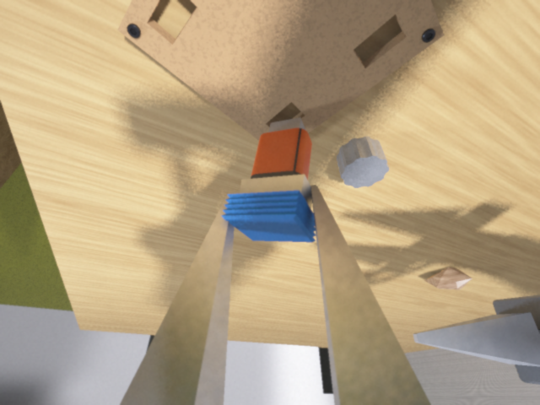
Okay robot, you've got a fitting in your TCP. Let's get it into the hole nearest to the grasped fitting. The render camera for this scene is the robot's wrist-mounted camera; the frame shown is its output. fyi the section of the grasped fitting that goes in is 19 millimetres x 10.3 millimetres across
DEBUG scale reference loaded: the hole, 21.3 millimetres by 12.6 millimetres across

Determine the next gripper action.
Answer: Tilt the fitting's rear end 11° to the right and 10° toward the viewer, pivoting on its tip. Twist it 22° anticlockwise, as seen from its rear end. Shift the fitting 1.8 mm to the left. Then guide it straight in.

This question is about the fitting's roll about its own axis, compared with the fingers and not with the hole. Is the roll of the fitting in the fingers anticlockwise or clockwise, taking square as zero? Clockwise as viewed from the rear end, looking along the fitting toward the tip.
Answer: anticlockwise

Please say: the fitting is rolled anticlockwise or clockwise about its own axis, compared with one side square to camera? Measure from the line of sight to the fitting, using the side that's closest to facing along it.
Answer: anticlockwise
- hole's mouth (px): x=284, y=119
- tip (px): x=288, y=125
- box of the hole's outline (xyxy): [265, 101, 305, 135]
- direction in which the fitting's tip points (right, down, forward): [0.16, -0.89, 0.42]
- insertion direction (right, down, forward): [-0.01, -0.80, 0.60]
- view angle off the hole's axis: 35°
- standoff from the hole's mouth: 6.4 mm
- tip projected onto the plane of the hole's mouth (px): x=287, y=119
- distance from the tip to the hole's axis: 1.8 mm
